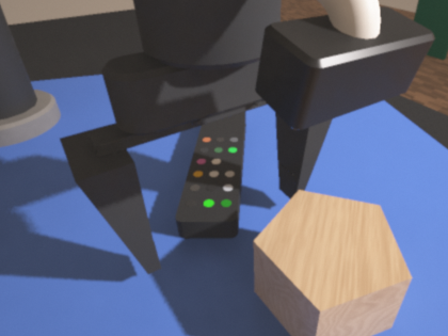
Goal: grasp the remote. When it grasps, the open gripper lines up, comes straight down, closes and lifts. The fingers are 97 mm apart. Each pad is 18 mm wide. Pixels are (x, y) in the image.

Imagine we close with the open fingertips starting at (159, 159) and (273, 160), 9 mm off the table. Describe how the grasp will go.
It's held firmly, and lifts cleanly.
